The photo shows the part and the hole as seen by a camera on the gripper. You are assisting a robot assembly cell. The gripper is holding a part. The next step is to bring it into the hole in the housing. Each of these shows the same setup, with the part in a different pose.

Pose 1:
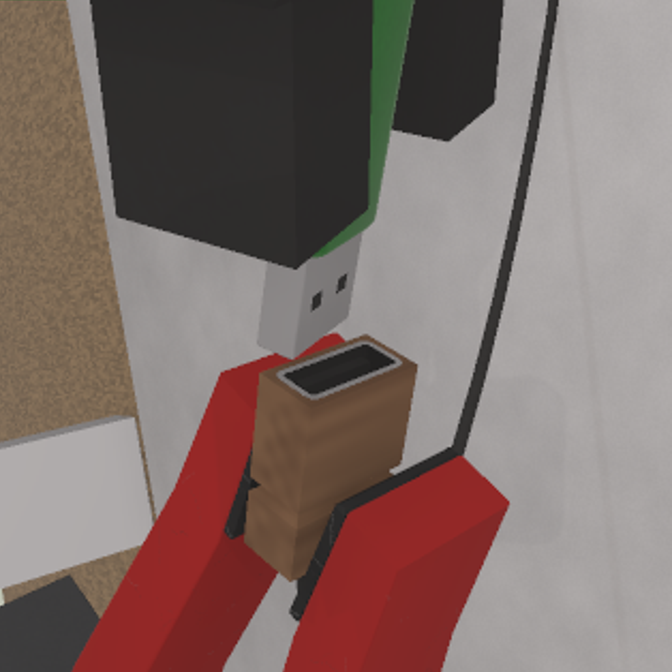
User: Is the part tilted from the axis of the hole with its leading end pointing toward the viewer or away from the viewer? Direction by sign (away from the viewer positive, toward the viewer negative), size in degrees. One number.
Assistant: 2
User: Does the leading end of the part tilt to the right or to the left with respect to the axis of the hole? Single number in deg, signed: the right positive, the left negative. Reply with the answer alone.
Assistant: -2
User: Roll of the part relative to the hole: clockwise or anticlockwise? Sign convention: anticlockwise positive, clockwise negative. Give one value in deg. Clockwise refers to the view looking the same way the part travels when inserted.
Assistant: 18
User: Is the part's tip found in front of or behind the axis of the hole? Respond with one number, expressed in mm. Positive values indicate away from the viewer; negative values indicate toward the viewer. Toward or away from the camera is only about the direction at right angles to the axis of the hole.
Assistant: 3.4
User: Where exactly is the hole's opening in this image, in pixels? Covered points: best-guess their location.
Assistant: [340, 368]
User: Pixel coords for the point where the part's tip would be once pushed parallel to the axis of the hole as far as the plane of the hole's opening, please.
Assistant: [302, 347]

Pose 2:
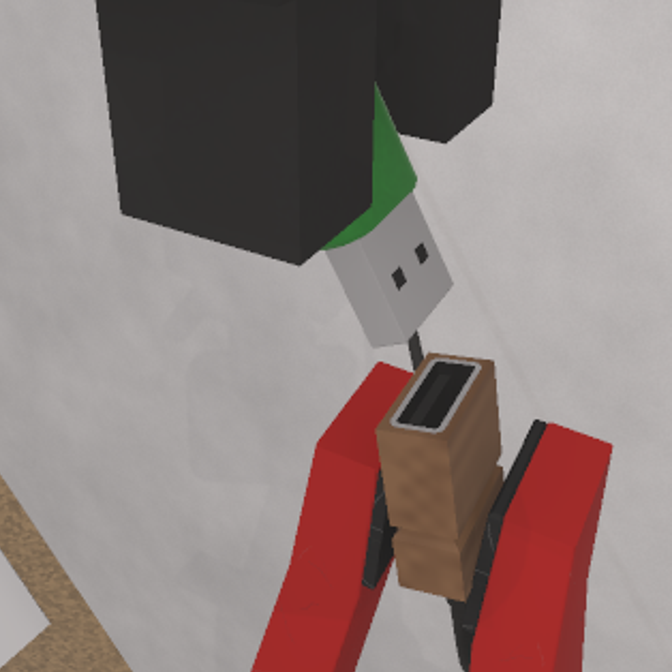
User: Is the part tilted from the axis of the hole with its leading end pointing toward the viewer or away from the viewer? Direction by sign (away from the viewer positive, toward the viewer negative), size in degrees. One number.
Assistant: -7
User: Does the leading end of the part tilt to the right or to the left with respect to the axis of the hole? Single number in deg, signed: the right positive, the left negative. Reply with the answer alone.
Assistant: 17
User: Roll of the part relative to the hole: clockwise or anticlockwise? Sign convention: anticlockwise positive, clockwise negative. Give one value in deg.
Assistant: -4
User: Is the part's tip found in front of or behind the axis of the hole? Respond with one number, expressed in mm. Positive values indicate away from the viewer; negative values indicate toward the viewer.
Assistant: 0.6
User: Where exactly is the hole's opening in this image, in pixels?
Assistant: [437, 393]
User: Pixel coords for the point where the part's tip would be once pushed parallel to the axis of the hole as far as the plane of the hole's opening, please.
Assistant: [423, 391]
